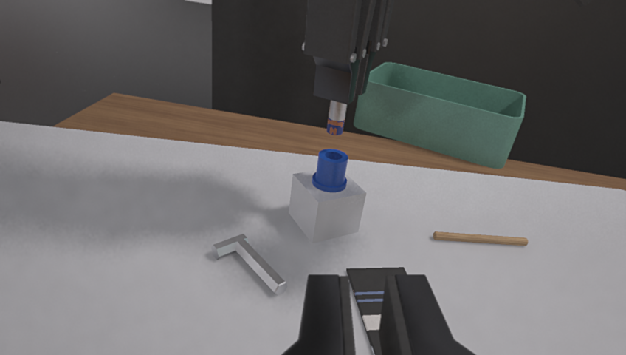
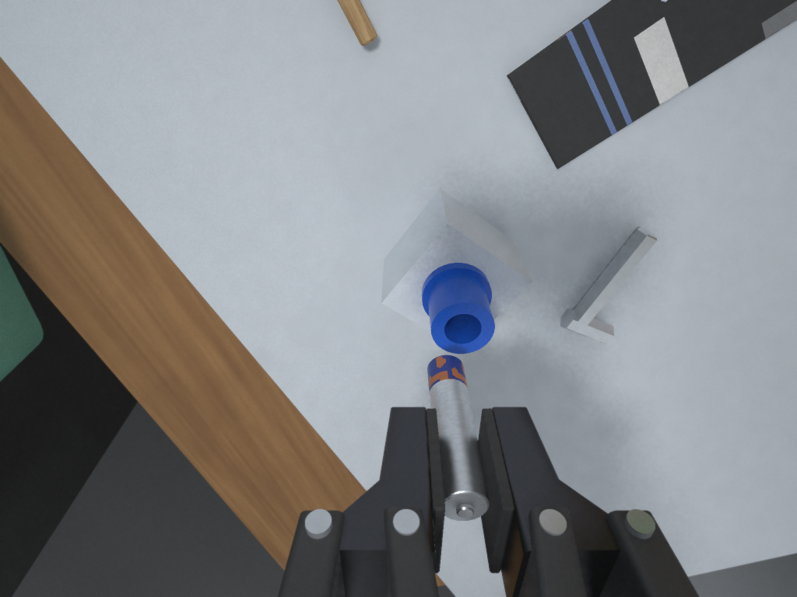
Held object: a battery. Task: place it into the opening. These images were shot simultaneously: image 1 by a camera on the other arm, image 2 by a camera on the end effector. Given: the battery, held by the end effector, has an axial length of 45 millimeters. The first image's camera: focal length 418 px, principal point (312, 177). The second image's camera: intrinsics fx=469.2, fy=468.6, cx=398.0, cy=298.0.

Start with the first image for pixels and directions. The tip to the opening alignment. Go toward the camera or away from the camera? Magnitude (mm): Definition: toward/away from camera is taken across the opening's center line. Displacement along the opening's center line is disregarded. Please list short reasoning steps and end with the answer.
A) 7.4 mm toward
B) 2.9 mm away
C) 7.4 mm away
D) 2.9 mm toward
The first image: tip at (334, 132), opening at (333, 155)
The second image: tip at (445, 368), opening at (462, 329)
Let g be the gap along the axis, d the offset away from the first image's camera, and s the offset to the right in the first image
s ≈ -1.8 mm
In the first image it looks 15.0 mm out along the axis: 0.9 g + 0.44 d = 15.0
In the second image it looks -7.1 mm across the axis (right is positive): -0.99 d - 0.12 s = -7.1
Solving: g = 13.1 mm, d = 7.4 mm
=> A
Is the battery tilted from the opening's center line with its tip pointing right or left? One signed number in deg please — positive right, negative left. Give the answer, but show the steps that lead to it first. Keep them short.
Tip at (334, 132)
10 mm back along its center line: (336, 118)
If it were straight, that would be at (336, 118)
The difference has a component of 0.1 px left
At about 1.56 px/mm, that's 0.1 / 1.56 = 0.1 mm
Its back end leans asin(0.1 / 10) = 1° that way, so its tip points right
=> 1
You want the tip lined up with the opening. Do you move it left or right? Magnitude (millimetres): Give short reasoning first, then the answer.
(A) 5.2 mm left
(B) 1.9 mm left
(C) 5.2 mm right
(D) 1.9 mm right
Tip at (334, 132), opening at (333, 155)
Gap along the axis ≈ 13.1 mm
Pushed straight in, it lands at (331, 150)
Its miss has a component of 2.8 px left
Scale that way ≈ 1.51 px/mm
Offset = 2.8 / 1.51 = 1.9 mm
=> D
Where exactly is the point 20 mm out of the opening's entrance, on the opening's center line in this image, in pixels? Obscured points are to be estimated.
(338, 127)
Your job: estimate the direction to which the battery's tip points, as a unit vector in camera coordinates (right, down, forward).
[-0.11, 0.86, 0.50]
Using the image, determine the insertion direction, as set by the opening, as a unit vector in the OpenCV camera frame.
[-0.12, 0.86, 0.50]
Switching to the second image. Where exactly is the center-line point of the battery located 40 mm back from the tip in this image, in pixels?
(462, 491)
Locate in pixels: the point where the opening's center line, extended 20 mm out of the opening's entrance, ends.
(471, 372)
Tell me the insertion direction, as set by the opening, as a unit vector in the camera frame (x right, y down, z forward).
[0.00, -0.54, 0.84]
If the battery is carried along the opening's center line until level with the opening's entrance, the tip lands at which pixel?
(441, 340)
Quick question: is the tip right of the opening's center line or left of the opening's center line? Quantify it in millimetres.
left, 7.0 mm
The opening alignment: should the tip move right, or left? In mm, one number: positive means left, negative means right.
-7.0
